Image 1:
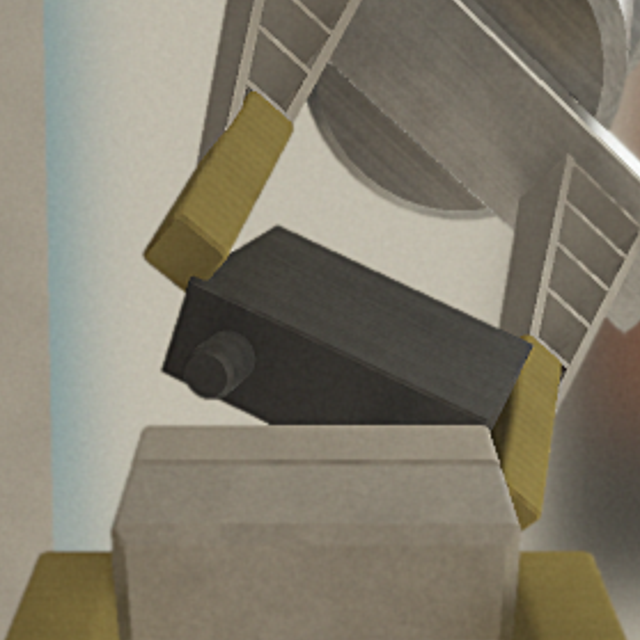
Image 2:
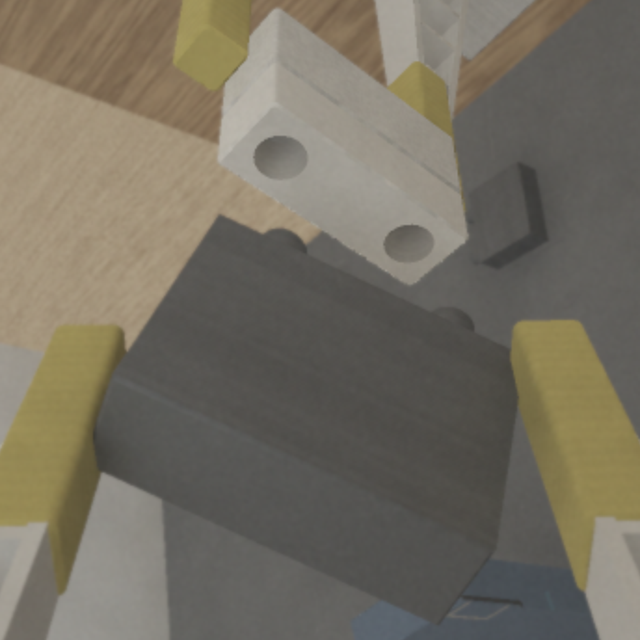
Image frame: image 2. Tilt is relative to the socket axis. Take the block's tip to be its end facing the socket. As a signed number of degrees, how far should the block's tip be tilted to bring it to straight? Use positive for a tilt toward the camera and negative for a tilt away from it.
+12°

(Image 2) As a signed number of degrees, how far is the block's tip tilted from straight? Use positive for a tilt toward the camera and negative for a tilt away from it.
-12°

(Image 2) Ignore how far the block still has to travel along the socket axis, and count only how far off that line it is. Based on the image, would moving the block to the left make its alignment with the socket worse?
No

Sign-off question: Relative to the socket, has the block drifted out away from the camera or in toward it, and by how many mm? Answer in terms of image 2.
Out away from the camera, 1.0 mm

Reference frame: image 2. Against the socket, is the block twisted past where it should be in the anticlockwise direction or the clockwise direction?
anticlockwise

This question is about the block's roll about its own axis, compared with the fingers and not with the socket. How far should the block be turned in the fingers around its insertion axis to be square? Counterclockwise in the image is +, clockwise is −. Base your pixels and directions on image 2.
21°

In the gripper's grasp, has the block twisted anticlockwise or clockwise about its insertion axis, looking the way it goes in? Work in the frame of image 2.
Clockwise

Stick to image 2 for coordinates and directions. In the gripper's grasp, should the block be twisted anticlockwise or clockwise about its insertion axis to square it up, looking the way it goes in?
Anticlockwise

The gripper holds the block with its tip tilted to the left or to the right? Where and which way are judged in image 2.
The tip is tilted to the right.

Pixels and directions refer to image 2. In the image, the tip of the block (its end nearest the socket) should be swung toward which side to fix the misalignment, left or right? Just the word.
left
